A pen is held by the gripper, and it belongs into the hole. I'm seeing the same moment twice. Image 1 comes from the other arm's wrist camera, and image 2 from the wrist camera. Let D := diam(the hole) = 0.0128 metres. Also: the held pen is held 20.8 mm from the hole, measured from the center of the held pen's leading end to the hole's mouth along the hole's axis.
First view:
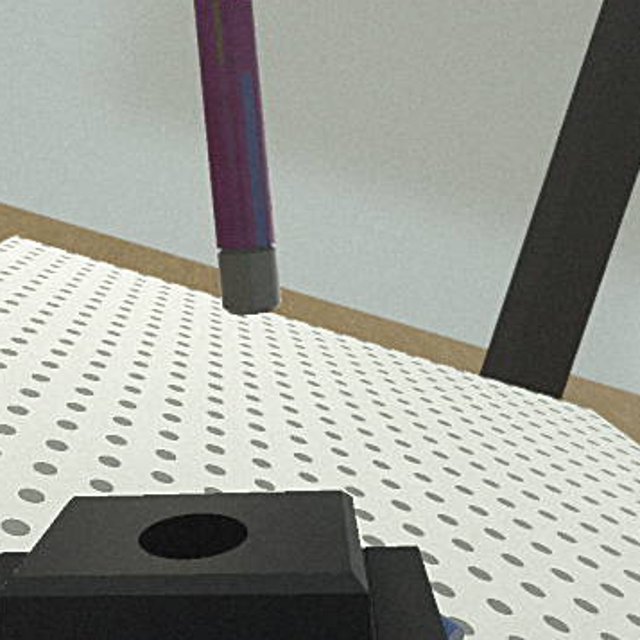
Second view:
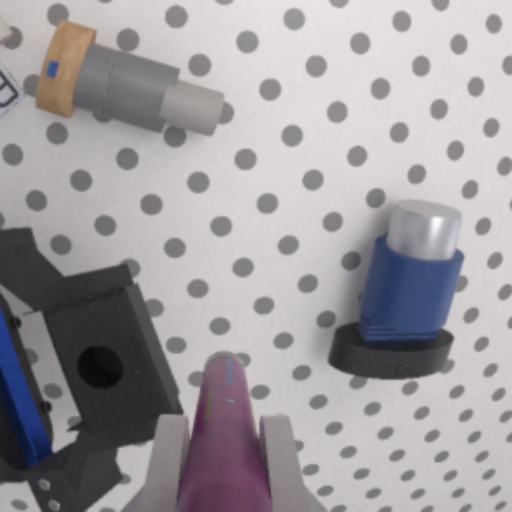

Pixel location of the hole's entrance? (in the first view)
(193, 534)
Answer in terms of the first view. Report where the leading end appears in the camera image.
(252, 311)
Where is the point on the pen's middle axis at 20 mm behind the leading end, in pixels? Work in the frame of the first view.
(240, 183)
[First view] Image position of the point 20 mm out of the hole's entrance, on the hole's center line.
(180, 361)
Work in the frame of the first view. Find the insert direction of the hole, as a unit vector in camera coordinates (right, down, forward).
[0.07, 1.00, -0.02]
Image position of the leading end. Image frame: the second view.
(224, 368)
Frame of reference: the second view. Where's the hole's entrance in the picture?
(99, 367)
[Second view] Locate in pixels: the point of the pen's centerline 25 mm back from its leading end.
(224, 392)
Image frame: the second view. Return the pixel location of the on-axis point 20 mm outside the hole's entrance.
(83, 383)
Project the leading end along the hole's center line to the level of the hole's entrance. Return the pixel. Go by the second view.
(222, 353)
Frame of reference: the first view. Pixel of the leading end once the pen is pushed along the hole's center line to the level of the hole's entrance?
(262, 445)
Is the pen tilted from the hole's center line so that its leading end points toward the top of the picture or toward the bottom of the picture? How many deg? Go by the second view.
1° down
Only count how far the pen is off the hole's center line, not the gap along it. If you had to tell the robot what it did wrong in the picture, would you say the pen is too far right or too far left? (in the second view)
I'd say it's too far right.
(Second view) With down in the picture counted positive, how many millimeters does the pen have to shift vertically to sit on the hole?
5.5 mm
